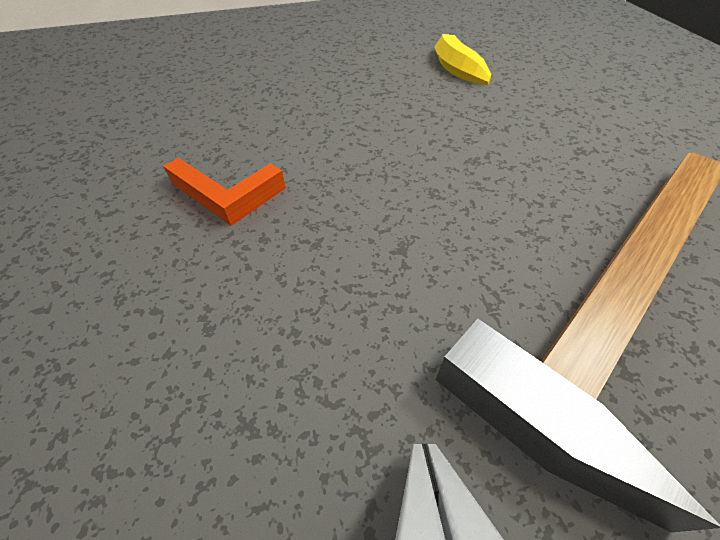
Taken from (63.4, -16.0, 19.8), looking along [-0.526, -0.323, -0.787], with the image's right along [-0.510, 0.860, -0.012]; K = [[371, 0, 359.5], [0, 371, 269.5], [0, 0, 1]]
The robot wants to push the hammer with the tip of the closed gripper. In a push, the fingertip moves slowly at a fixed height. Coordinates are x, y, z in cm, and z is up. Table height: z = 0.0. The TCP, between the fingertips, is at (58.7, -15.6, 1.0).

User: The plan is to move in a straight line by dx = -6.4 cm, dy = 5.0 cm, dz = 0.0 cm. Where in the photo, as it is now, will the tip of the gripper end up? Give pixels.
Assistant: (565, 390)

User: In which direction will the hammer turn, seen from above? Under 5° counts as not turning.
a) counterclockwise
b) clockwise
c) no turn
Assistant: c

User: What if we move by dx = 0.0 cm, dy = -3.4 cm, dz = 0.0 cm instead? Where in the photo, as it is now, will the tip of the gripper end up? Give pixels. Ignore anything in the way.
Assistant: (360, 416)

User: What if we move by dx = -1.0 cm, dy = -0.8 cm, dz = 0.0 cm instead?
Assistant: (417, 427)
